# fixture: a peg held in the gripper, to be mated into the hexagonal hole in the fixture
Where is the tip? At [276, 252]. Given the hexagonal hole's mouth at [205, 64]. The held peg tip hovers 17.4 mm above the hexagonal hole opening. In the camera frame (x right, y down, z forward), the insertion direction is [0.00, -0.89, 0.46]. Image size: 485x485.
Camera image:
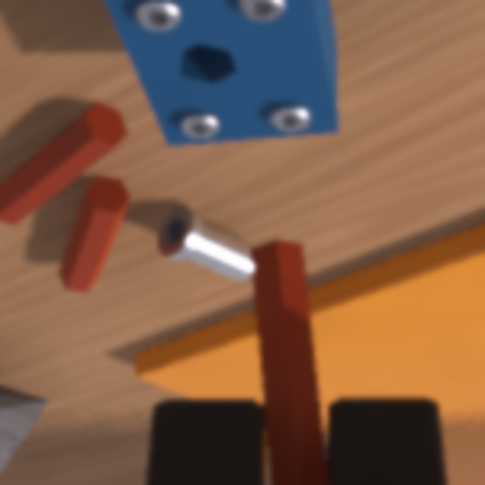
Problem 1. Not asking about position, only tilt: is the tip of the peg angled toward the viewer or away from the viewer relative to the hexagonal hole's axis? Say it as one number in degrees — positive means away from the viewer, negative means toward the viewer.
-0.8

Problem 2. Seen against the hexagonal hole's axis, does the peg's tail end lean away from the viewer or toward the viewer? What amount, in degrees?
Away, 0.8°

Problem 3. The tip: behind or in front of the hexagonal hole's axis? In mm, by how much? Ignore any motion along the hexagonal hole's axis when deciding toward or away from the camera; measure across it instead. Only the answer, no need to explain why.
Behind, 14.3 mm

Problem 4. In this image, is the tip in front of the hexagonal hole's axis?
No

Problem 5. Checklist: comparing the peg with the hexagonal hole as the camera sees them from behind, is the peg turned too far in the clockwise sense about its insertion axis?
Yes

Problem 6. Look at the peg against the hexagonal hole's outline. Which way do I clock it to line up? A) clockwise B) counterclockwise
B

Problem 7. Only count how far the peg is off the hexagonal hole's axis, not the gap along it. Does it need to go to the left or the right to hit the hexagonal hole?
left

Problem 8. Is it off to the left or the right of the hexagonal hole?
right

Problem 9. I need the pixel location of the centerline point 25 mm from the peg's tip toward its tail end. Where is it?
[296, 449]

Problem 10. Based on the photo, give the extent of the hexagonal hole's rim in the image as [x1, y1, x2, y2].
[174, 44, 235, 82]

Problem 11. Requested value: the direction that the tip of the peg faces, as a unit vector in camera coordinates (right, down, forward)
[-0.10, -0.89, 0.44]

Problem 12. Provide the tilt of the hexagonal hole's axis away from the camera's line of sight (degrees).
52.8°

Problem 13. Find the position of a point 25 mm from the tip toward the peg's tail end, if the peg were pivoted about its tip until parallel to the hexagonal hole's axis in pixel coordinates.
[275, 448]

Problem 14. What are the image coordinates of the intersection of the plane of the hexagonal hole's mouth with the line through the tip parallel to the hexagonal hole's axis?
[277, 134]
